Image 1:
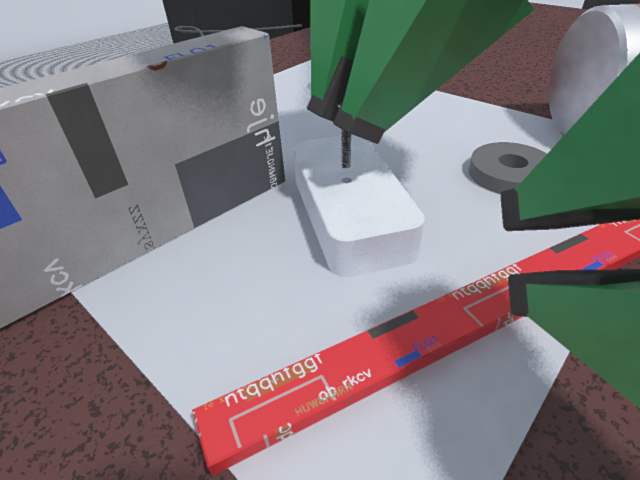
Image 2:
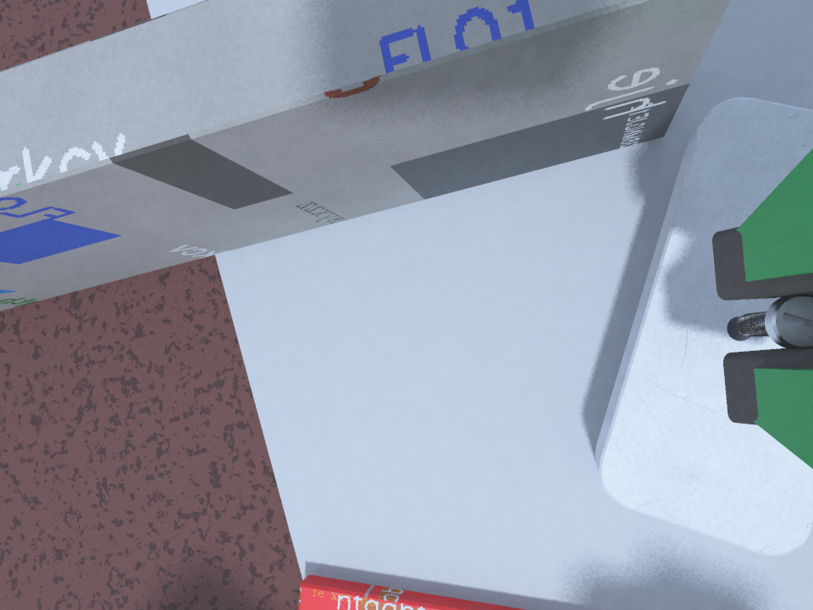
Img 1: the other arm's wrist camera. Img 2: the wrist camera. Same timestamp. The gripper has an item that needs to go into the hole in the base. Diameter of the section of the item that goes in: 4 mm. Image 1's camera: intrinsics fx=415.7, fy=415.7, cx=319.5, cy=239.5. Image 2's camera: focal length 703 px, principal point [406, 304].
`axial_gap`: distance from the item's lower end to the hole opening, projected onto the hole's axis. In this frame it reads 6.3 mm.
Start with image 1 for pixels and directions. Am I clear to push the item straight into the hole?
Yes. It's lined up and straight, so slide it straight in.
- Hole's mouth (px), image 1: [346, 180]
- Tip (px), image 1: [345, 166]
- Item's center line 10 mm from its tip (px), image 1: [346, 144]
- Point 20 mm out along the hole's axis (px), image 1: [346, 137]
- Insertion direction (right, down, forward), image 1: [0.04, 0.76, 0.65]
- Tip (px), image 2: [748, 325]
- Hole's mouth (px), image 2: [740, 328]
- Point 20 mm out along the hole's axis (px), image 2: [771, 327]
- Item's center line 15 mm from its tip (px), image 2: [775, 323]
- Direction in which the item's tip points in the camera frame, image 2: [0.20, 0.05, 0.98]
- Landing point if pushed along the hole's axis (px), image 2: [739, 325]
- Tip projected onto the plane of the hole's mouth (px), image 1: [345, 179]
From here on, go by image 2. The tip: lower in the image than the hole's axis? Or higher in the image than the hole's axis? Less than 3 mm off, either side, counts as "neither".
neither
